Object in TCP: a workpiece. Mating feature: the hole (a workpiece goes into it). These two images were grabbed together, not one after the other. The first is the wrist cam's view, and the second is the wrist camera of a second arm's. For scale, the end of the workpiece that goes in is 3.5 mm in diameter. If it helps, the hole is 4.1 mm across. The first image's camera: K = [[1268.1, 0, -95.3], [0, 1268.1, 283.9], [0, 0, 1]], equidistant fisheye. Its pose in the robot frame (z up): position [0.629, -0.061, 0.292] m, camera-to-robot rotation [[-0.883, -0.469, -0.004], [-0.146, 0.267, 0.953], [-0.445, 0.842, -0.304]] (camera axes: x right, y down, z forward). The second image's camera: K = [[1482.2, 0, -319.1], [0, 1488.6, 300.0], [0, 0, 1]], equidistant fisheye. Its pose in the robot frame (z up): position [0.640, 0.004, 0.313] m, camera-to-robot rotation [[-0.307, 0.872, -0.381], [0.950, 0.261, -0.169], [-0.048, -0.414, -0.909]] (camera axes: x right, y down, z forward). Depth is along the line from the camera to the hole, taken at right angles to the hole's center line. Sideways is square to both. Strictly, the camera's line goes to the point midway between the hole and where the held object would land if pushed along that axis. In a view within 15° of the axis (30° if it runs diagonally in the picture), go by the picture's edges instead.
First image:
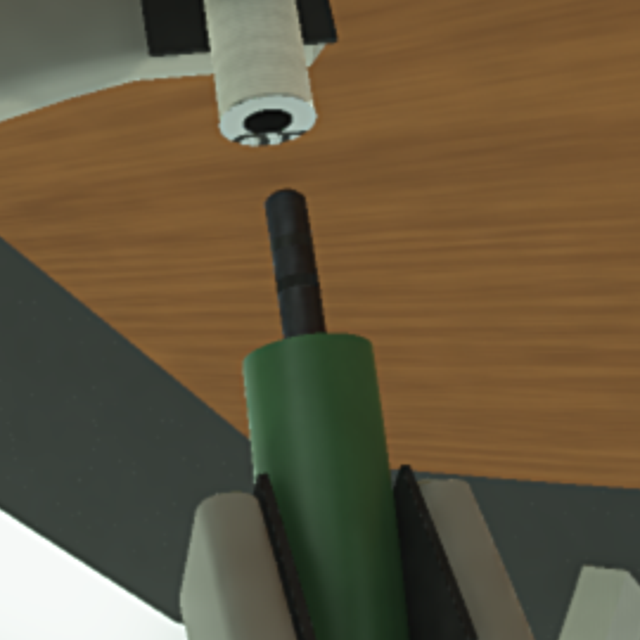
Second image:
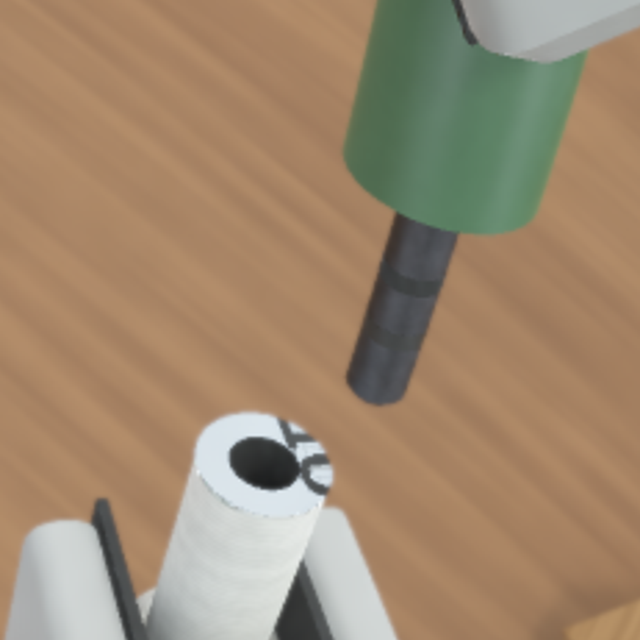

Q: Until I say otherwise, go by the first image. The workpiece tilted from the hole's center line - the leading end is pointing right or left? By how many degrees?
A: 1° left
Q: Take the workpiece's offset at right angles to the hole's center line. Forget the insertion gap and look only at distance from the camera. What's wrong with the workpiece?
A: Too far from the camera.
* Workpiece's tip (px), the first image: (284, 195)
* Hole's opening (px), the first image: (267, 121)
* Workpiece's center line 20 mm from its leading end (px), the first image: (317, 430)
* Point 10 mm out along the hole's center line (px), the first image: (283, 236)
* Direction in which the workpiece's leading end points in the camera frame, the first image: [-0.02, -0.92, 0.39]
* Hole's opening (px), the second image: (264, 463)
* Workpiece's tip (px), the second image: (373, 390)
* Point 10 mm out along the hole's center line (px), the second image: (309, 320)
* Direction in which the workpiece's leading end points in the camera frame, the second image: [0.03, 0.79, 0.61]
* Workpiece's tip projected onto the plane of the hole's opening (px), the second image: (355, 438)
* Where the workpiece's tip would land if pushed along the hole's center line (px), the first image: (278, 157)
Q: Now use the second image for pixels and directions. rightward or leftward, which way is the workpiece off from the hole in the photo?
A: rightward
